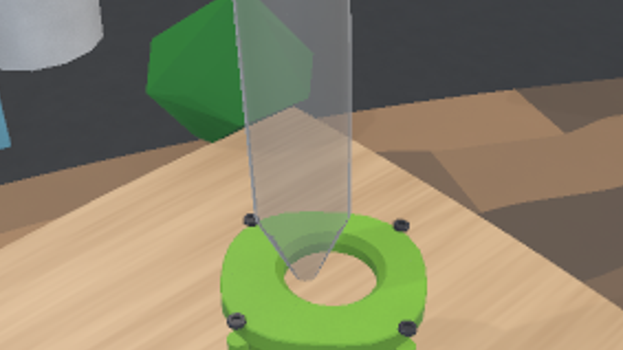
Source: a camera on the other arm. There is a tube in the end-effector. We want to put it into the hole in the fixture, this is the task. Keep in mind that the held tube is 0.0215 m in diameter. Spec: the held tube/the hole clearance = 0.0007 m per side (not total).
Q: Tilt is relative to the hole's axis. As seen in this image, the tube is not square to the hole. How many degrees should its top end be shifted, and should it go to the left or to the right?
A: 3 degrees, to the right

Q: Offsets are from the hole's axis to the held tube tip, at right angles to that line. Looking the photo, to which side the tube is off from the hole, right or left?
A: Left

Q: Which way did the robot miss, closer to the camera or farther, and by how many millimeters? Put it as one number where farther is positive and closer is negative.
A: -3.0 mm
